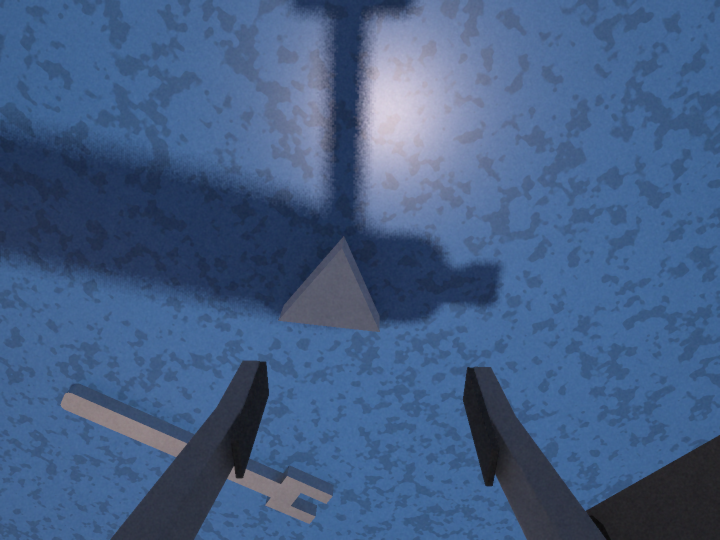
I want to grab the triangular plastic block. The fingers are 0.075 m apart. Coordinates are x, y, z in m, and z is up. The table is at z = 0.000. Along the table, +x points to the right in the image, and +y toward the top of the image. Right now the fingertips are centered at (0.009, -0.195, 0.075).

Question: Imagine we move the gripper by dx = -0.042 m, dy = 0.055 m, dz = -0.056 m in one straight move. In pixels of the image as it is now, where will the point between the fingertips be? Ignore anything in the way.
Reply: (273, 199)

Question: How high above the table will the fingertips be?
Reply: 0.020 m

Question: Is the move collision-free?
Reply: Yes.

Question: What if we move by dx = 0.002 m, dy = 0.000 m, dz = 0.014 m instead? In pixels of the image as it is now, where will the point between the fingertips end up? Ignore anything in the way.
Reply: (371, 406)

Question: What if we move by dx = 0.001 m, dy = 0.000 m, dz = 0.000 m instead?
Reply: (367, 380)
